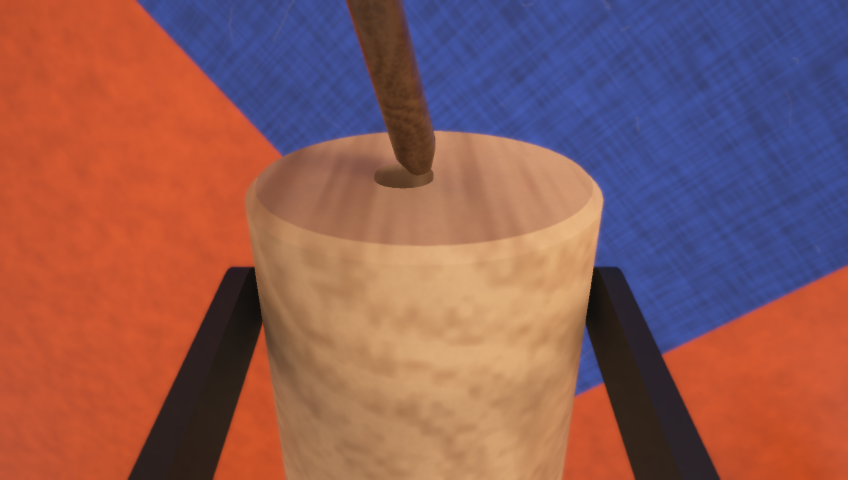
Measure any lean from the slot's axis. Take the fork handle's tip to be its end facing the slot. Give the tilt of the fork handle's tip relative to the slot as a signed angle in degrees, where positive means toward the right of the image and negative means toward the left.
+12°

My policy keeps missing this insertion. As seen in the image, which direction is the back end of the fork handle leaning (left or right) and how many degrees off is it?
Left, 12 degrees

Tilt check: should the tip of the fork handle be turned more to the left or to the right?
left

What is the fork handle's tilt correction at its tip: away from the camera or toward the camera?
The tip needs 24° toward the camera.

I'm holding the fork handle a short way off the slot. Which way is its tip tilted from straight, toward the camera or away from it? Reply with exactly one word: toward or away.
away

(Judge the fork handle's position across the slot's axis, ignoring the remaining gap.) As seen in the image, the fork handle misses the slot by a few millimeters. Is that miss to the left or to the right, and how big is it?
To the right, 2.8 mm

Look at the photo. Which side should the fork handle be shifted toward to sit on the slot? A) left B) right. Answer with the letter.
A

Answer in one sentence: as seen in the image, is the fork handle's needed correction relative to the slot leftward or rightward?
Its needed correction is leftward.
